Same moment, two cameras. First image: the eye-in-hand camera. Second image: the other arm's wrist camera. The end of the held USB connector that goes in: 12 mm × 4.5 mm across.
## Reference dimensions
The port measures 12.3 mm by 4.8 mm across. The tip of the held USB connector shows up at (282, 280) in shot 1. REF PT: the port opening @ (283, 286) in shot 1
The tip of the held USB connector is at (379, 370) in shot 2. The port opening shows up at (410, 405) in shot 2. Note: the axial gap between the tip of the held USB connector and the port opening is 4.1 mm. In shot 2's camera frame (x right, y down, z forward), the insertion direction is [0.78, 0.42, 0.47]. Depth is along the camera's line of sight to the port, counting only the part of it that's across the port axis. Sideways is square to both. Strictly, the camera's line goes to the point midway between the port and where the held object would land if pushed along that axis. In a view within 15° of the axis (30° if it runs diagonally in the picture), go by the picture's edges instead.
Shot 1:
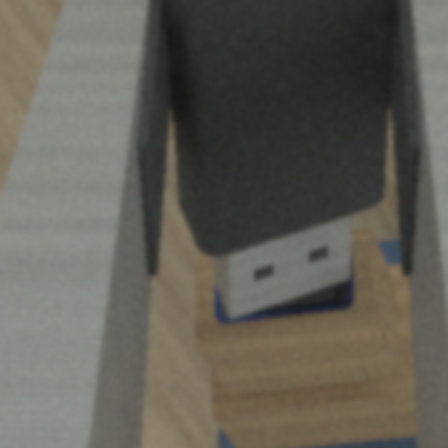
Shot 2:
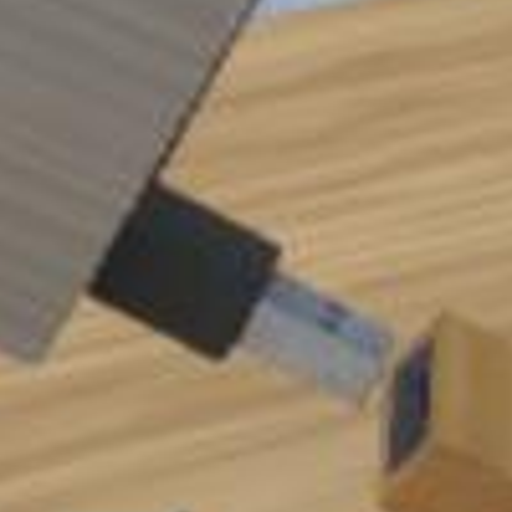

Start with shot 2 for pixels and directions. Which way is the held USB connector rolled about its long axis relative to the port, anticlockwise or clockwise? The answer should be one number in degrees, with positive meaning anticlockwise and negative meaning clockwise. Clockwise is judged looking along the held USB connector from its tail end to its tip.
22
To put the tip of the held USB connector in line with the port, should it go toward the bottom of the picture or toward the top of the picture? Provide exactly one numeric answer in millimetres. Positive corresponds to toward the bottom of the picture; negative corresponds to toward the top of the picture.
1.5
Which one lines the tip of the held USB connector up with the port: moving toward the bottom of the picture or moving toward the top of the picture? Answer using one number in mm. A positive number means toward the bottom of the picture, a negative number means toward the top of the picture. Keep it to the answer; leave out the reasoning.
1.5
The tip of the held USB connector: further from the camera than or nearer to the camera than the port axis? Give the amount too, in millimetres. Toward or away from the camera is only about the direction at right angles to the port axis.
0.1 mm nearer
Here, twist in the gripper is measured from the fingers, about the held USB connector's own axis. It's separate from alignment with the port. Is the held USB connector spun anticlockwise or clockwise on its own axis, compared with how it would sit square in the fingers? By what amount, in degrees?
22° anticlockwise
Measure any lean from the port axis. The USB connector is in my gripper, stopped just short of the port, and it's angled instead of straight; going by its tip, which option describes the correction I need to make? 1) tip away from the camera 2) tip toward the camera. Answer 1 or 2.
1
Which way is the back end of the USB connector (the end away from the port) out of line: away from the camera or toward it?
Away from the camera
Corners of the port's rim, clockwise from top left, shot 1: (221, 270), (345, 255), (347, 302), (221, 317)
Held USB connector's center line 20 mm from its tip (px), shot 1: (281, 143)
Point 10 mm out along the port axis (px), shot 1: (257, 242)
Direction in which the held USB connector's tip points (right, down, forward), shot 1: [0.00, 0.73, 0.68]
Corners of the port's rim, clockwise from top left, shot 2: (427, 343), (423, 437), (392, 469), (398, 375)
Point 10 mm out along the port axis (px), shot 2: (313, 355)
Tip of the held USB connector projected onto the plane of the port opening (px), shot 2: (418, 390)
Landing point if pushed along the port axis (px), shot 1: (292, 298)
